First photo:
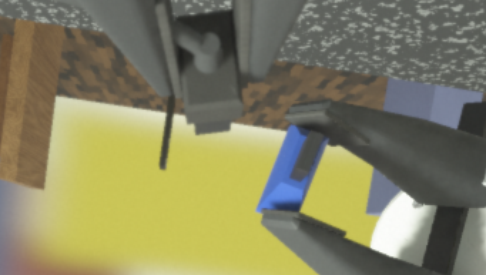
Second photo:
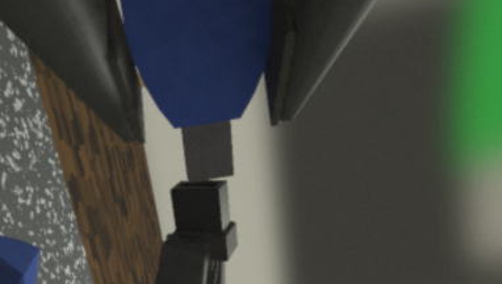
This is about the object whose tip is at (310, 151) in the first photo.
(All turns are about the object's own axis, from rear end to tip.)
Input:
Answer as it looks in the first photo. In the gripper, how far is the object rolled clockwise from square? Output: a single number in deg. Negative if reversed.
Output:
7
